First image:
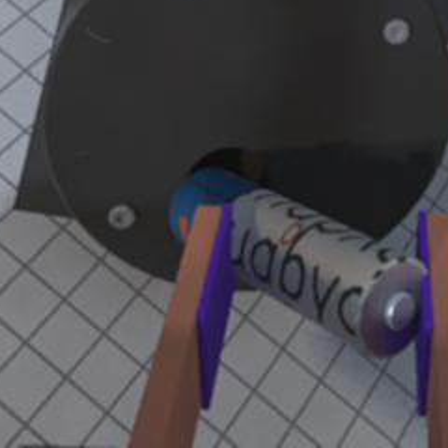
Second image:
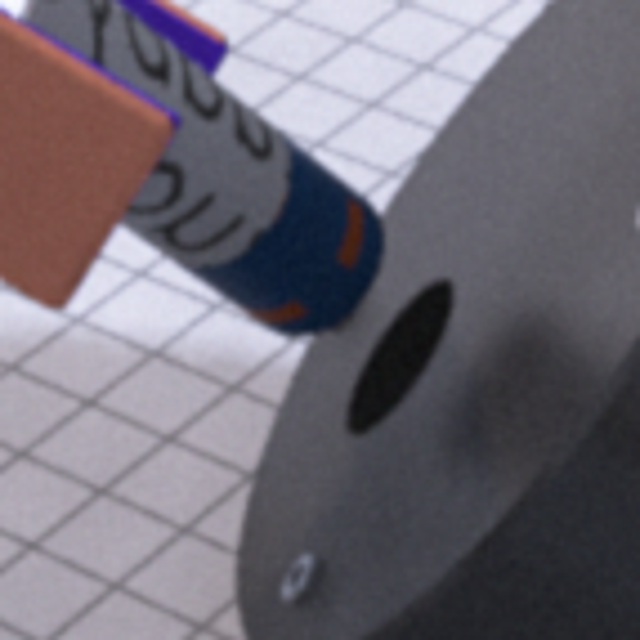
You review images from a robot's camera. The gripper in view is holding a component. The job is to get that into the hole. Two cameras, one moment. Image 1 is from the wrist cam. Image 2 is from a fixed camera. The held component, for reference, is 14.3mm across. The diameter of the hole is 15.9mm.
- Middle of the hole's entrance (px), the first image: (229, 184)
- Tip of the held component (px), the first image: (204, 206)
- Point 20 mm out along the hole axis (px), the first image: (237, 247)
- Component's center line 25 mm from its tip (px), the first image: (288, 251)
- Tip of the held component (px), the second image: (318, 264)
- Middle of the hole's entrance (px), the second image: (400, 356)
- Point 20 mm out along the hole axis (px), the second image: (211, 235)
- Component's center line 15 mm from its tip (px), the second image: (220, 191)
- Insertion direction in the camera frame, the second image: [0.80, 0.53, 0.28]
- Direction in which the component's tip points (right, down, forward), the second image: [0.52, 0.43, 0.73]
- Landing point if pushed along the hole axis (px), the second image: (405, 320)
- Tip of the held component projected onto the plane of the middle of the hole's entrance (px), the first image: (202, 178)
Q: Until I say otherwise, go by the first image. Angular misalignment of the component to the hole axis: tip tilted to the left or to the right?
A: Left
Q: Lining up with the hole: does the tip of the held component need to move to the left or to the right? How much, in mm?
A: Right, 4.8 mm
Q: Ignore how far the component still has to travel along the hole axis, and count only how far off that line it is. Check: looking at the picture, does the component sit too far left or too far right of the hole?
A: Too far left
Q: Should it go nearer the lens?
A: No
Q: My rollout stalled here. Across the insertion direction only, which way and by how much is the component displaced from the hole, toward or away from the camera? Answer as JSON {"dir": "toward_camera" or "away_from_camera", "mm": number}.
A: {"dir": "toward_camera", "mm": 2.0}
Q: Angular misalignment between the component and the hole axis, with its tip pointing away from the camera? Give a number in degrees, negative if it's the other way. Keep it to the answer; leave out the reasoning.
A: 10
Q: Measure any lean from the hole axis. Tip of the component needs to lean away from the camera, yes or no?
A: No
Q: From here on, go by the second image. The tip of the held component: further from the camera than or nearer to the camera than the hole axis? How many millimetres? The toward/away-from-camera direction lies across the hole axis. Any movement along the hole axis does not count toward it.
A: Further, 4.3 mm
